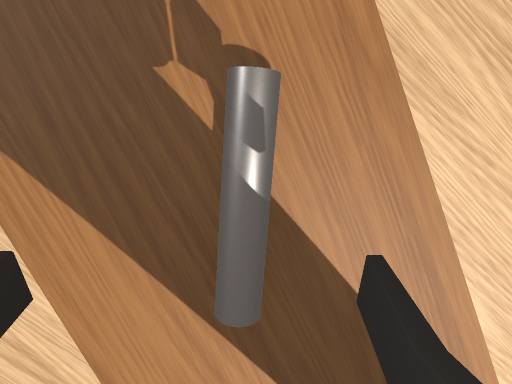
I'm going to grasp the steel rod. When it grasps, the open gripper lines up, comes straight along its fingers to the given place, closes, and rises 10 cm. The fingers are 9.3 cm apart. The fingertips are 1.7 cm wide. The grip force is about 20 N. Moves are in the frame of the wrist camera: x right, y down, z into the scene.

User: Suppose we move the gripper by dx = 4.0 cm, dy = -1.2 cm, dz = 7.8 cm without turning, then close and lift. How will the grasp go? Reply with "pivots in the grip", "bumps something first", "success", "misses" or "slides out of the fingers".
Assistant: success
